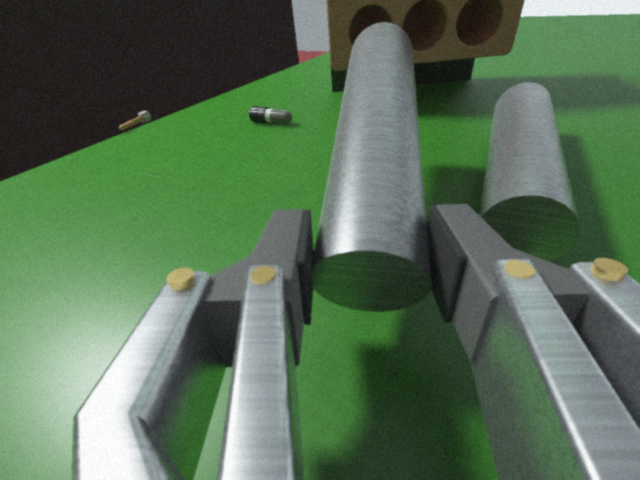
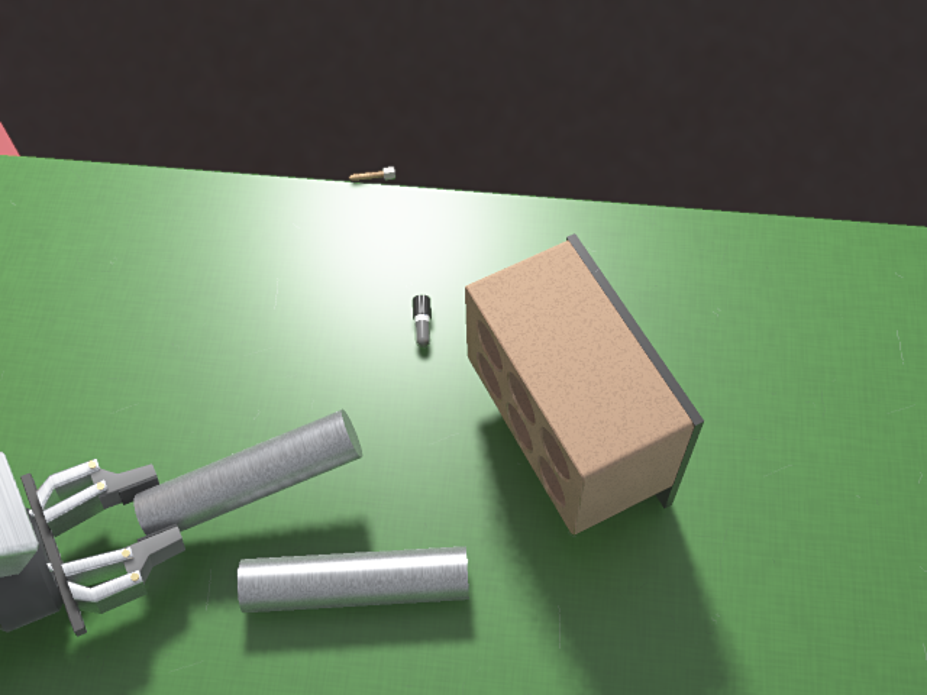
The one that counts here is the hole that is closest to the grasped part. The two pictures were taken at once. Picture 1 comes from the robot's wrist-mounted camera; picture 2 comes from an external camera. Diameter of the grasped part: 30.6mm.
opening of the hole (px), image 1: (370, 31)
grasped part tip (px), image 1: (381, 57)
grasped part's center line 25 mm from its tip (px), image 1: (379, 81)
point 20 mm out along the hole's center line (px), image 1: (373, 36)
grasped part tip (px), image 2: (352, 433)
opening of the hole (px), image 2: (488, 376)
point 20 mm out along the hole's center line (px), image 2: (459, 390)
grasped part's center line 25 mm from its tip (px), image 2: (312, 449)
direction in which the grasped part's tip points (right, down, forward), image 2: [0.92, -0.38, -0.04]
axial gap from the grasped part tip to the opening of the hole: 87.9 mm
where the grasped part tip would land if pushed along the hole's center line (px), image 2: (485, 371)
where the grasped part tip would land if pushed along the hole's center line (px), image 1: (364, 32)
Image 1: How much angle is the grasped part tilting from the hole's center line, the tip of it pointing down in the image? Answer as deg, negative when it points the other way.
-12.3
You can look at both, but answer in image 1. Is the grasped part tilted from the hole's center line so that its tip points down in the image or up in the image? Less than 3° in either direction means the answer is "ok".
up
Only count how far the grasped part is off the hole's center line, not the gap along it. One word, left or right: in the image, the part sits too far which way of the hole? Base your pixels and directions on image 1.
left
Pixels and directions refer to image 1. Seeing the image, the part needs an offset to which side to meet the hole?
The right
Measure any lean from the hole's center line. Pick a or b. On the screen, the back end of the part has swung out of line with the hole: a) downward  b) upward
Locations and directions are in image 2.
b
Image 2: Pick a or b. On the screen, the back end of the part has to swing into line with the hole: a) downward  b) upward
a
